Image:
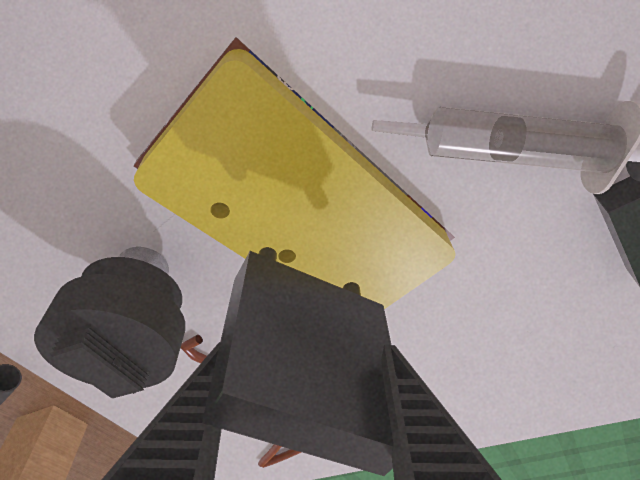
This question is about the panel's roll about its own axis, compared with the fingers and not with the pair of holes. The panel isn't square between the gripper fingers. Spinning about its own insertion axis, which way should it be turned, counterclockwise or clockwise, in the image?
counterclockwise
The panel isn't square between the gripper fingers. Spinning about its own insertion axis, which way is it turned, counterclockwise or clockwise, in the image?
clockwise
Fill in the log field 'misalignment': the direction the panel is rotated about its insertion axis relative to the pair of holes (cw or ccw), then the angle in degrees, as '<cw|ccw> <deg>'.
ccw 16
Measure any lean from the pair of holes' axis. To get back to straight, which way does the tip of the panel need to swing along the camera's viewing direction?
Toward the camera
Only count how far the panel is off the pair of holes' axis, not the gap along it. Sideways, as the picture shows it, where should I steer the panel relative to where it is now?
Further left
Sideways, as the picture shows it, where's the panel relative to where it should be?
Too far right
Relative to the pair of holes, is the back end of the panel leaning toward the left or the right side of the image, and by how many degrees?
Toward the left side, 3 degrees
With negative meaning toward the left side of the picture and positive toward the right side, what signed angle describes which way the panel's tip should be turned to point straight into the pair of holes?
-3°
